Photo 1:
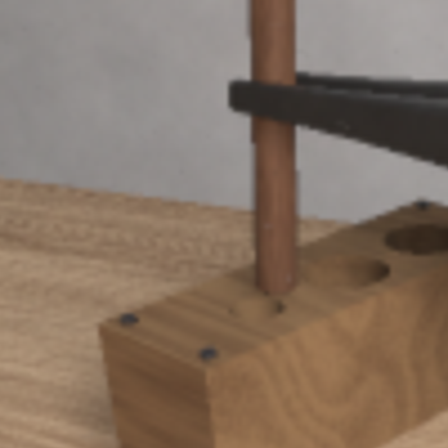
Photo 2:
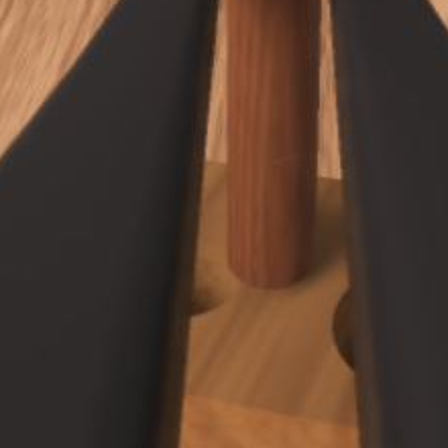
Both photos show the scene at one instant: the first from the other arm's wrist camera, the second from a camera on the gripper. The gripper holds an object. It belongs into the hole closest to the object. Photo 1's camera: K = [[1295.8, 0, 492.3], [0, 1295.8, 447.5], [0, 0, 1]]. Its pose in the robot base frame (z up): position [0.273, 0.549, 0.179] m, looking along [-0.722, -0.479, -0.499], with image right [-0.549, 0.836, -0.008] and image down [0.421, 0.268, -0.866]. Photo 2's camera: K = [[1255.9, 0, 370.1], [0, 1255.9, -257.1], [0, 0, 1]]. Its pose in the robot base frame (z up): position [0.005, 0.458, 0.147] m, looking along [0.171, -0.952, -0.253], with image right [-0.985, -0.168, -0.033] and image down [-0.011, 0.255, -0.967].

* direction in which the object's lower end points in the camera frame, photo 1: [-0.07, 0.88, 0.46]
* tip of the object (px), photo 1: (276, 287)
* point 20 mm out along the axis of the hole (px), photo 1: (248, 234)
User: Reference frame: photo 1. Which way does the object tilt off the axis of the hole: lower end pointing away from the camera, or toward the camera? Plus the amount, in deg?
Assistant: toward, 1°
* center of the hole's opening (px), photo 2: (186, 278)
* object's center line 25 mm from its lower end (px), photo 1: (275, 193)
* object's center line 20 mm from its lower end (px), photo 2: (273, 121)
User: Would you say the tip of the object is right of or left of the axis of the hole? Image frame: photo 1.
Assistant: right
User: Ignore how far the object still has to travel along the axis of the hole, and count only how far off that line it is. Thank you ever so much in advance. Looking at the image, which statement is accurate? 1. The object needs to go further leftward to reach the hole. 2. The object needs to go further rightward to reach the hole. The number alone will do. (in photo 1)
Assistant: 1
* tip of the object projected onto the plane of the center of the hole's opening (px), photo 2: (272, 272)
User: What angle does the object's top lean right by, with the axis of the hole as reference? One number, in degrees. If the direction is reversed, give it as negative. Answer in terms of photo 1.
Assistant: 5
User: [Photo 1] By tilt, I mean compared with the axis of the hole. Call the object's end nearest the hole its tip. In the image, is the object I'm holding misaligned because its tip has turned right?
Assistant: No
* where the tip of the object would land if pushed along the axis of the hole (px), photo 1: (276, 293)
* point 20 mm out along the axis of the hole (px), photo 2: (174, 135)
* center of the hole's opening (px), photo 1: (256, 308)
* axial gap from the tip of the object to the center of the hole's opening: 1.7 mm
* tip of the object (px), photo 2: (271, 261)
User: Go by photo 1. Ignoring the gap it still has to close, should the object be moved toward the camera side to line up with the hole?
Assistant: Yes
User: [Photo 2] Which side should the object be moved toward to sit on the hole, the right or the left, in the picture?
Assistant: left
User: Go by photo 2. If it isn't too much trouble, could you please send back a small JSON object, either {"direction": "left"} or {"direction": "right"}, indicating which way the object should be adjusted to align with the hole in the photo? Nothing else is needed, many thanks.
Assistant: {"direction": "left"}
